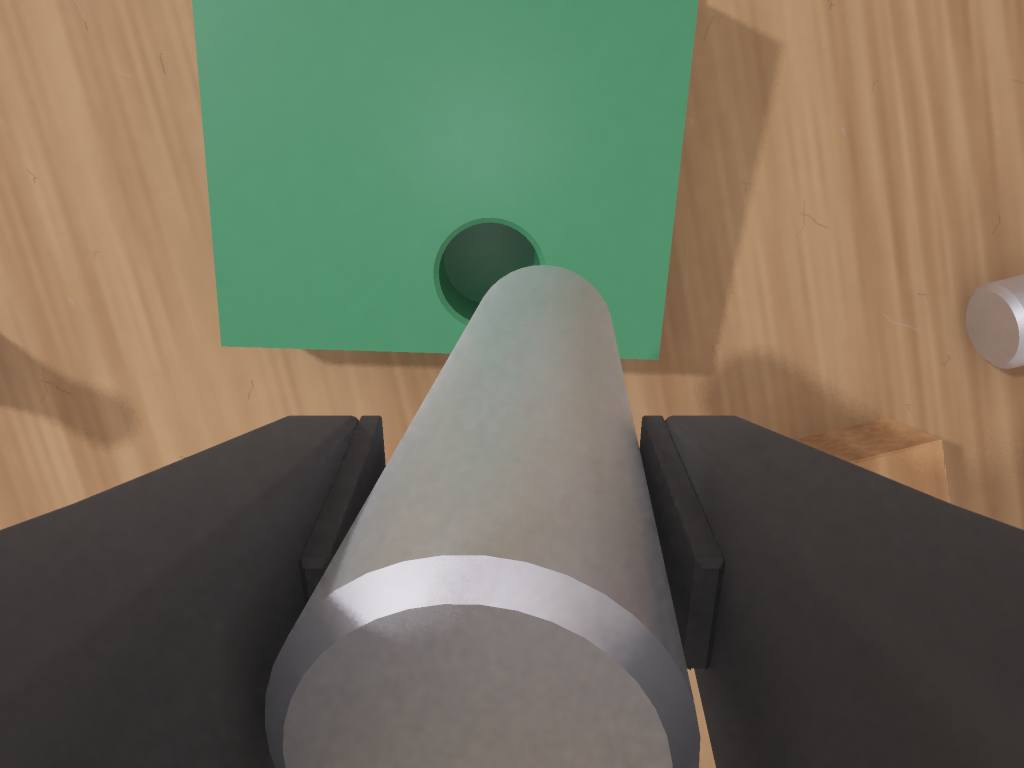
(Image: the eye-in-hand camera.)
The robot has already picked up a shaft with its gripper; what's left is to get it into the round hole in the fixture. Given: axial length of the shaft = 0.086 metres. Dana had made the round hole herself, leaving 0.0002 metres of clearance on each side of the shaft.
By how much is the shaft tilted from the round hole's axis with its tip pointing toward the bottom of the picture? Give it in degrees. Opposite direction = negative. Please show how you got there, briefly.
Tip at (542, 332)
50 mm back along its center line: (522, 461)
If it were straight, that would be at (585, 461)
The difference has a component of 0.5 px toward the bottom of the picture
At about 9.51 px/mm, that's 0.5 / 9.51 = 0.1 mm
Its back end leans asin(0.1 / 50) = 0° that way
=> 0
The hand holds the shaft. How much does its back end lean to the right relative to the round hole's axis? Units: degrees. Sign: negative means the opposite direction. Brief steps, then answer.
Tip at (542, 332)
50 mm back along its center line: (522, 461)
If it were straight, that would be at (585, 461)
The difference has a component of 62.4 px to the left
At about 10.36 px/mm, that's 62.4 / 10.36 = 6.0 mm
Its back end leans asin(6.0 / 50) = 7° that way, so its tip points to the right
=> -7
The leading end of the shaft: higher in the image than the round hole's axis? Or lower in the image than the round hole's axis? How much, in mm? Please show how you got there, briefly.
Tip at (542, 332), round hole at (490, 275)
Gap along the axis ≈ 45.5 mm
Pushed straight in, it lands at (526, 281)
Its miss has a component of 6.0 px toward the bottom of the picture
Scale that way ≈ 4.51 px/mm
Offset = 6.0 / 4.51 = 1.3 mm
=> lower, 1.3 mm
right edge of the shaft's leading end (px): (602, 333)
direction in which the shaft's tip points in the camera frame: [0.08, -0.32, 0.95]
